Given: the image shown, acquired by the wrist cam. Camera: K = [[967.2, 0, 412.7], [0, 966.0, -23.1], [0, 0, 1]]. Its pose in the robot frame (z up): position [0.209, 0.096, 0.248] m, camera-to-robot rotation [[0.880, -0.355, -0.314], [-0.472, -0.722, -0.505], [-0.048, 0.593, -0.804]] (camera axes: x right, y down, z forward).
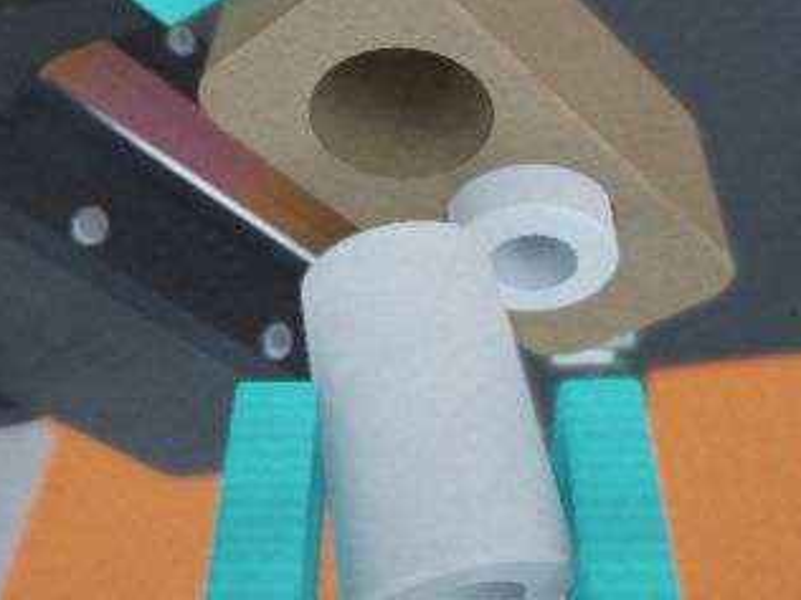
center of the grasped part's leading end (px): [396, 277]
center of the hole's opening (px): [401, 117]
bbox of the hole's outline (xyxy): [309, 47, 494, 179]
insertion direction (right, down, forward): [0.03, -0.60, 0.80]
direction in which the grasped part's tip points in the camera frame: [-0.19, -0.66, 0.72]
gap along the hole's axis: 13.4 mm
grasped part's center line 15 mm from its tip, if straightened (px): [388, 435]
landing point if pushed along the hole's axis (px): [402, 168]

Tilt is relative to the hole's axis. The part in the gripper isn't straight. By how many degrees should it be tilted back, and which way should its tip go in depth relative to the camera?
5°, tip away from the camera

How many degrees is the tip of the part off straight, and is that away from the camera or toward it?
5°, toward the camera

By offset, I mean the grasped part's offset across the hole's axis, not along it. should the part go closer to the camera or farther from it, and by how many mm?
closer to the camera, 7.5 mm

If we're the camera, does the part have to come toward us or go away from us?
toward us

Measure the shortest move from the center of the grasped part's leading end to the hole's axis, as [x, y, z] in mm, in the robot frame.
[3.5, 6.7, 0.1]

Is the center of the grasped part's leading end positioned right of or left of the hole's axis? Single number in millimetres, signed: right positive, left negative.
0.4

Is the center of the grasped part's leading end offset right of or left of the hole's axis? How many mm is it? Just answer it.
0.4 mm right

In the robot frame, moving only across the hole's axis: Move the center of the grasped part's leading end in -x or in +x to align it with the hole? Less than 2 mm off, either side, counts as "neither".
+x

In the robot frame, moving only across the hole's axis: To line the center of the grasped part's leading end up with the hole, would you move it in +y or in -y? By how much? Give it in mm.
6.7 mm +y

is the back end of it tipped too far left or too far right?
right
